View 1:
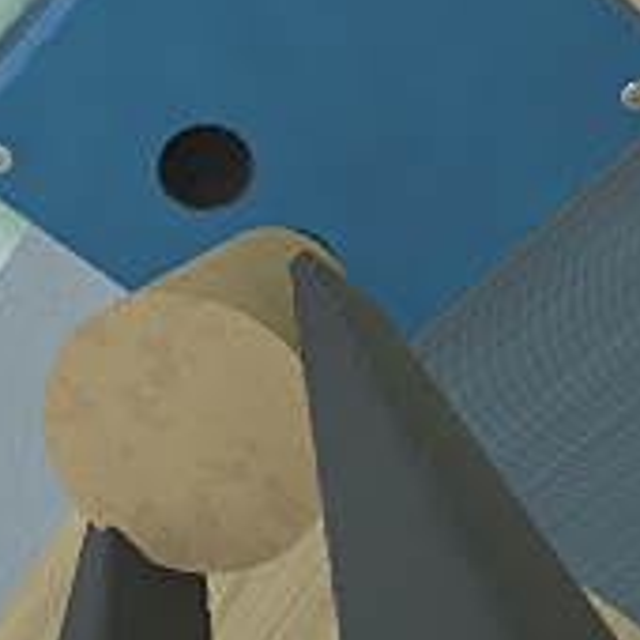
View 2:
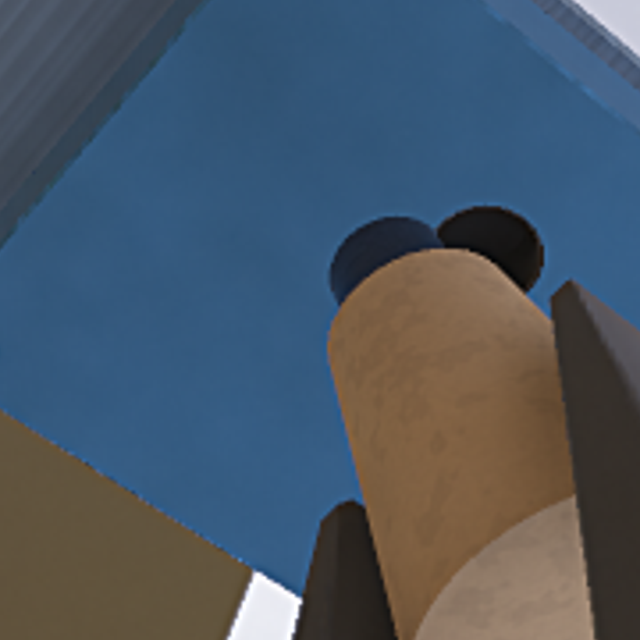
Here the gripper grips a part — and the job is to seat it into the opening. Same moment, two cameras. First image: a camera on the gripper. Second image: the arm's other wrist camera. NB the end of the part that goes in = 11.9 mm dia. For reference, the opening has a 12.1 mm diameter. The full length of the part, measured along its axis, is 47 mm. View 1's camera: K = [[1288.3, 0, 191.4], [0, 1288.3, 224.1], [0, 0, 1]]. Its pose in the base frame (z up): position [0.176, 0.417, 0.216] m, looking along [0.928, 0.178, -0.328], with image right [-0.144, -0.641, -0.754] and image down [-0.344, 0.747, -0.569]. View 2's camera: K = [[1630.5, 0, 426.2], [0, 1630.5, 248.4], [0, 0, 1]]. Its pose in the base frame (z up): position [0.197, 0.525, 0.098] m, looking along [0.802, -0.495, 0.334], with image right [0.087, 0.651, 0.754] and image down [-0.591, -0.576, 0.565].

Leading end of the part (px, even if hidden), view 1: x=295, y=271
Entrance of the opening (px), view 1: x=205, y=168
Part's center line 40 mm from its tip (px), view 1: x=205, y=406
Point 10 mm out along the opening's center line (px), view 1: x=208, y=202
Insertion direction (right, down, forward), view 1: [-0.03, -0.47, 0.88]
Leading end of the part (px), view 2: x=384, y=263
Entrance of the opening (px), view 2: x=484, y=259
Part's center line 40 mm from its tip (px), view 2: x=548, y=554
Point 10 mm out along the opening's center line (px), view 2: x=490, y=305
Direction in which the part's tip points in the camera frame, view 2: [-0.35, -0.58, 0.73]
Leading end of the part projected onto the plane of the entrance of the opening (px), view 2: x=382, y=197
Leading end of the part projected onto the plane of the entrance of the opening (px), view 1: x=285, y=218
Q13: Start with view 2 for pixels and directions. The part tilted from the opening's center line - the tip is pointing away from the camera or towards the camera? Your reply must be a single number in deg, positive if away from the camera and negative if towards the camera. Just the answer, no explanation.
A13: -11.2
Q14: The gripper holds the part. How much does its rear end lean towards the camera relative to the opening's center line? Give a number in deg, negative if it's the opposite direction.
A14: -11.2
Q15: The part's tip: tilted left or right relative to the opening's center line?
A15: Left
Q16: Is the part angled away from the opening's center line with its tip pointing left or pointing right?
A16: Left
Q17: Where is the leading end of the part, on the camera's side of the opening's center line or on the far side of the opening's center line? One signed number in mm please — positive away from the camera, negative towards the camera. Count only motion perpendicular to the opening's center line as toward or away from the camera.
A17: -8.5
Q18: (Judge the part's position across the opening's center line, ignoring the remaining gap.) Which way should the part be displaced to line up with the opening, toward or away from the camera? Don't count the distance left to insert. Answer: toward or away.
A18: away
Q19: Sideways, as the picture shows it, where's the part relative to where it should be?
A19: Too far left
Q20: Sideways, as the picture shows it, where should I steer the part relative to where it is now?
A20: Further right
